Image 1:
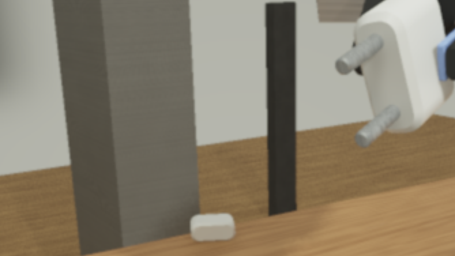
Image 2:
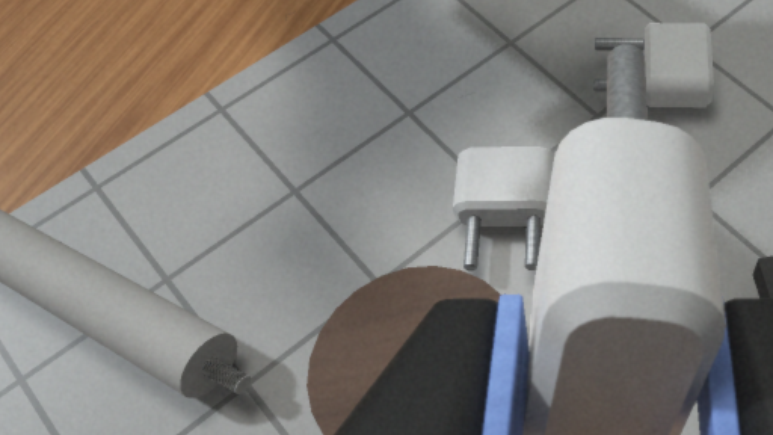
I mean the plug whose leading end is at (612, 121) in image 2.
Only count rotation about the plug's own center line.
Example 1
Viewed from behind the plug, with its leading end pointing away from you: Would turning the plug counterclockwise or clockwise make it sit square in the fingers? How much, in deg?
Counterclockwise, 10°
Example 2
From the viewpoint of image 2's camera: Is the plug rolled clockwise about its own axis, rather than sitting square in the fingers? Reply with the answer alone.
Yes
